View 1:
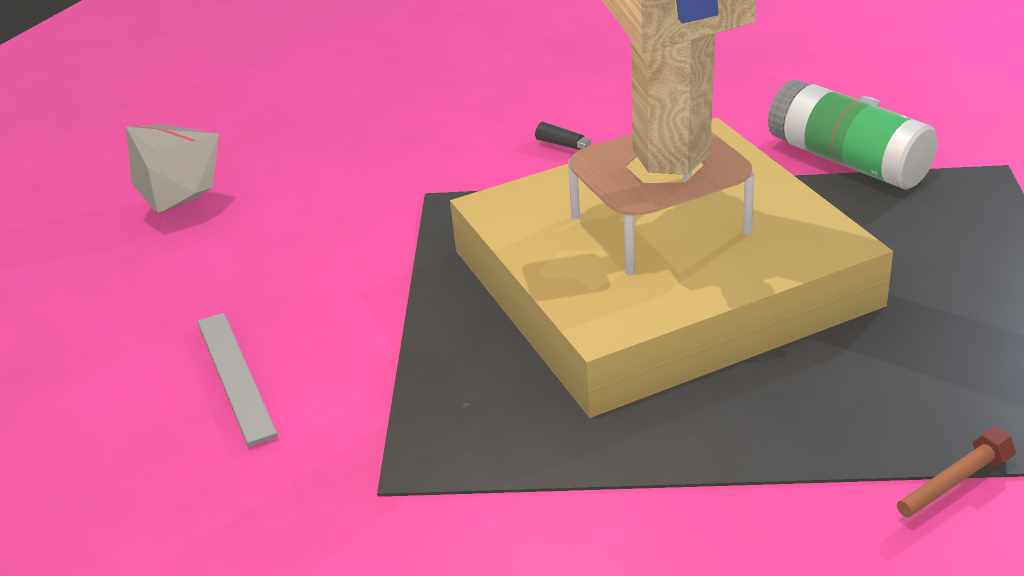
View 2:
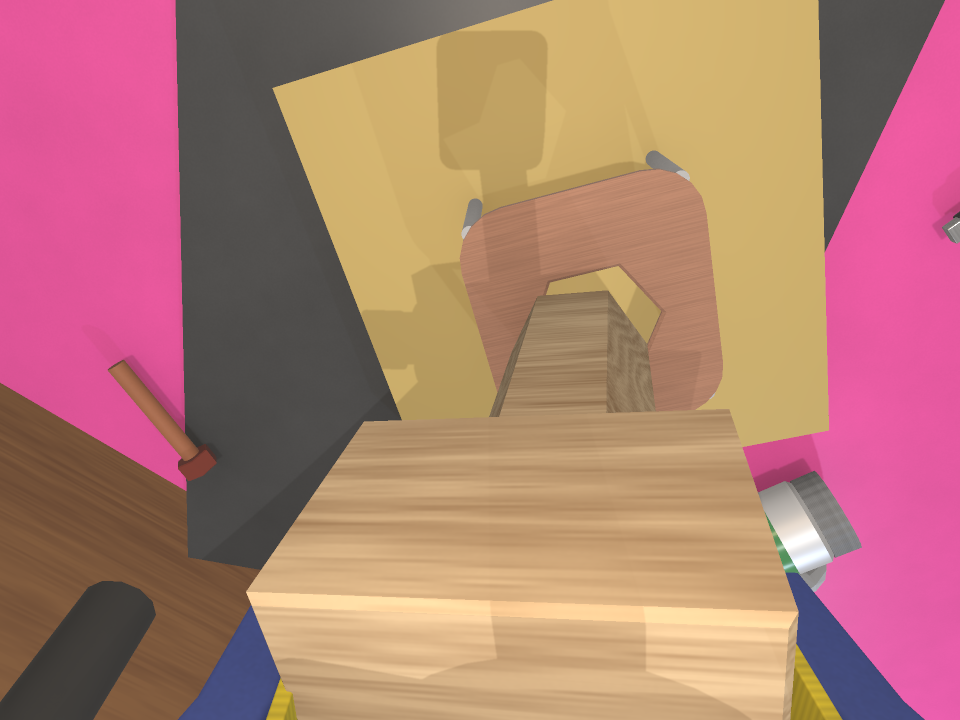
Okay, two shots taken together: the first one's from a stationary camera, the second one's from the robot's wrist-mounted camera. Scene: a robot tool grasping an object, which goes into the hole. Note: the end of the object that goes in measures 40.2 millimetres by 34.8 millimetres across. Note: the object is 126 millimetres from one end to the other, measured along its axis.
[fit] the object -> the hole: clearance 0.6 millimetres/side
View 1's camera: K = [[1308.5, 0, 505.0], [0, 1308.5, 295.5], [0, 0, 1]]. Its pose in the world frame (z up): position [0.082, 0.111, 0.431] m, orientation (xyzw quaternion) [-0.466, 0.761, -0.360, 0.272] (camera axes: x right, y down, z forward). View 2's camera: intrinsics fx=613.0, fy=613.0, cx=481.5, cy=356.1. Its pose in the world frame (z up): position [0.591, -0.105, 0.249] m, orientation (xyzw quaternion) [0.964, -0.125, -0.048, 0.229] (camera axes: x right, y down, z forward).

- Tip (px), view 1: (671, 153)
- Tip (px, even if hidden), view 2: (577, 346)
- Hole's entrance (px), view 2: (595, 328)
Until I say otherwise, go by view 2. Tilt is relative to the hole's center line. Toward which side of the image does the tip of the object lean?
Right
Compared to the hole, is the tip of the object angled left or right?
Right.
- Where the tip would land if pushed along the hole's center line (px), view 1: (671, 168)
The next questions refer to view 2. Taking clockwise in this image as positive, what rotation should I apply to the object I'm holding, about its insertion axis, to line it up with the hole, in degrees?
-6.4°
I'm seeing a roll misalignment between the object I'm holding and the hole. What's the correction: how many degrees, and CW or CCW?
6.4° CCW
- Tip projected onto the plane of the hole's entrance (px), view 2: (574, 333)
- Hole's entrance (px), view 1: (664, 163)
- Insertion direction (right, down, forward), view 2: [0.04, -0.45, 0.89]
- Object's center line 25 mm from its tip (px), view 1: (671, 114)
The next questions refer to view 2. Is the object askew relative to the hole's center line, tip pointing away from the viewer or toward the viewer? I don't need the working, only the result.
Away
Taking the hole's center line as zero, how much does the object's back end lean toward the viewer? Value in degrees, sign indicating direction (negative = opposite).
4.2
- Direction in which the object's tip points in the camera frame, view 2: [0.19, -0.42, 0.89]
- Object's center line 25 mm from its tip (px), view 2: (573, 385)
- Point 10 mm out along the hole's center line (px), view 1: (664, 147)
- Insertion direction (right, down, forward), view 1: [0.08, 0.80, 0.59]
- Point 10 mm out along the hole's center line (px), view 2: (599, 342)
